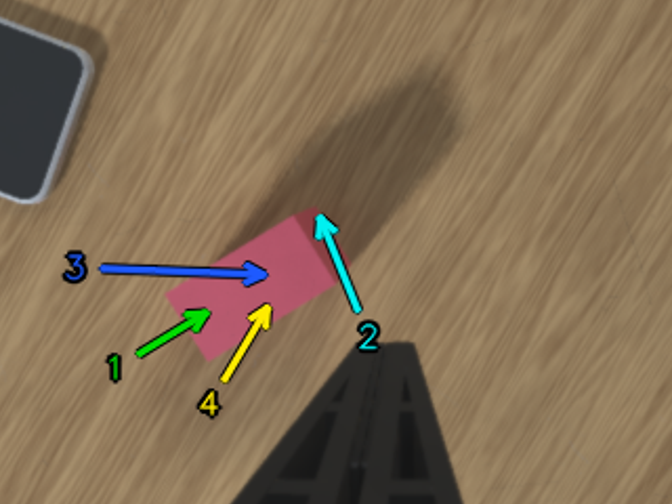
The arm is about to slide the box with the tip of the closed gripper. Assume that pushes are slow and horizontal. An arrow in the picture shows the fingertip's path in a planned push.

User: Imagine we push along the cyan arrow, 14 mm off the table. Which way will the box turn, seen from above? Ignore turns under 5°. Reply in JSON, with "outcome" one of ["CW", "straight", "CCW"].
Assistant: {"outcome": "CCW"}
